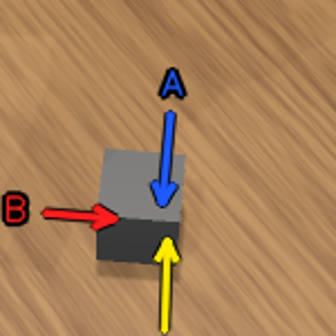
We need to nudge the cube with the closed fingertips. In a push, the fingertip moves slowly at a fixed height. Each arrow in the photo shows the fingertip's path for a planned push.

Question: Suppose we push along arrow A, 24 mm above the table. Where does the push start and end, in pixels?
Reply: From [170, 114] to [162, 202]

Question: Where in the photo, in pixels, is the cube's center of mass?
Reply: [140, 207]

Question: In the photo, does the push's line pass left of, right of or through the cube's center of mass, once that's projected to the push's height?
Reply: Right of it

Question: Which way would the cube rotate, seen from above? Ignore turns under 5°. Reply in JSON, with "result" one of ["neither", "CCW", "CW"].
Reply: {"result": "CW"}
